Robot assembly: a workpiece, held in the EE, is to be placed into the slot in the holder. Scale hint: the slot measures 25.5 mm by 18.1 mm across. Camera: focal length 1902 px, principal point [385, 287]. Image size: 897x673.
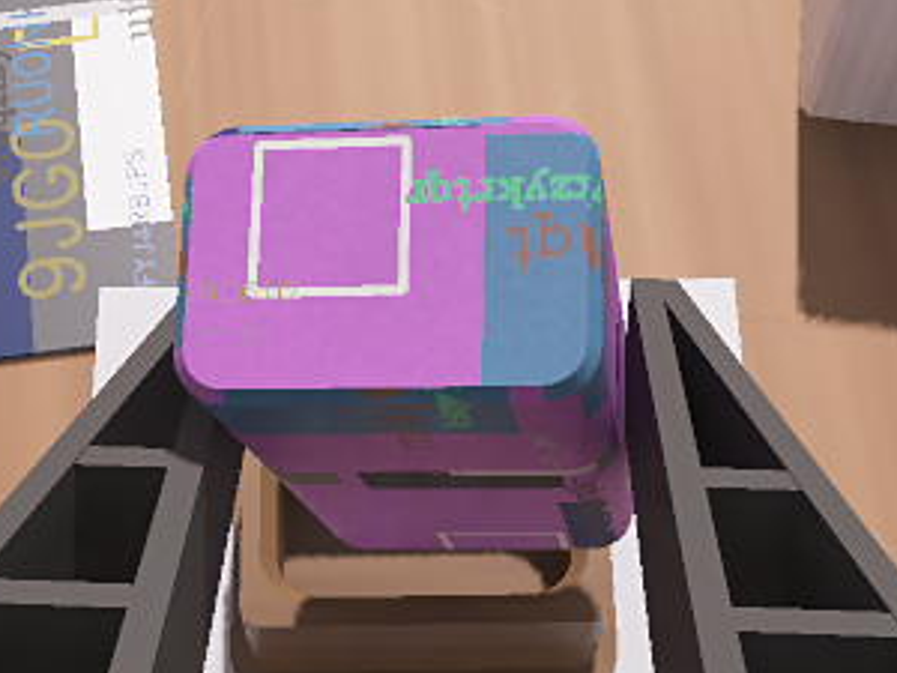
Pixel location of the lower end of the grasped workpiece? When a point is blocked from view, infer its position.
[480, 445]
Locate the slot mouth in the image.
[422, 490]
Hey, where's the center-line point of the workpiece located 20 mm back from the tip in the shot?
[448, 382]
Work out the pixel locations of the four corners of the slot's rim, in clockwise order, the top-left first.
[277, 396], [563, 392], [575, 588], [274, 592]
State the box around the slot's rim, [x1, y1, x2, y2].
[274, 392, 575, 592]
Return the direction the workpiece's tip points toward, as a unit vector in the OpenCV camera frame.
[0.16, 0.30, 0.94]
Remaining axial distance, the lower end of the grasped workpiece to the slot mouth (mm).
12.9 mm
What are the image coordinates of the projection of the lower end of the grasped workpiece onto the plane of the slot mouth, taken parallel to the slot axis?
[475, 501]
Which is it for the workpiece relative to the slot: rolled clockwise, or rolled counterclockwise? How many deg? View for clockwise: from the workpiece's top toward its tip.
Clockwise, 3 deg
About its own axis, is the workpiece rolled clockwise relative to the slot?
Yes
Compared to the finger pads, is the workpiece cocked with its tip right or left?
Right
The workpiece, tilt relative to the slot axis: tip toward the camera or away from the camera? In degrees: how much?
Away, 9 deg
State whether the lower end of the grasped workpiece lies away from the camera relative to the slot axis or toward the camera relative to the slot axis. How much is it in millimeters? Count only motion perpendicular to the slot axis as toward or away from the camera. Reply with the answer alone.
Toward, 0.7 mm
